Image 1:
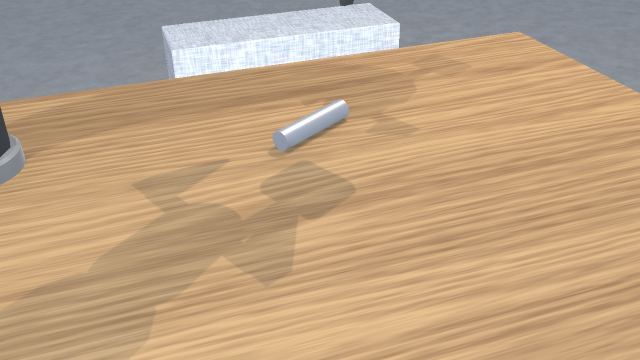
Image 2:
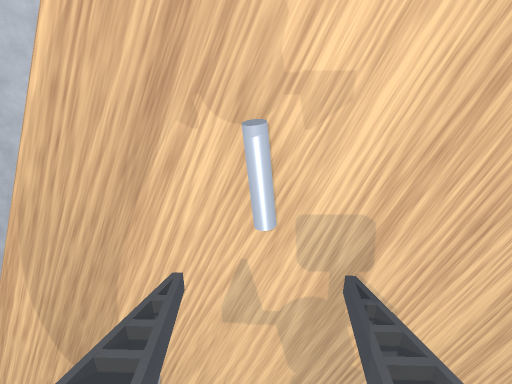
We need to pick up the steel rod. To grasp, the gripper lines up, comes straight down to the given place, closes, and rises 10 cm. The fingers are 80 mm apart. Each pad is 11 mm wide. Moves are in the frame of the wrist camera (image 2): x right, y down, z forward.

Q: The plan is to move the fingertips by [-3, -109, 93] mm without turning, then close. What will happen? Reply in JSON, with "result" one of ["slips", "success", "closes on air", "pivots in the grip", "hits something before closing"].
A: {"result": "closes on air"}

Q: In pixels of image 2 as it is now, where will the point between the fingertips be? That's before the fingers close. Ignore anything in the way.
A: [256, 110]
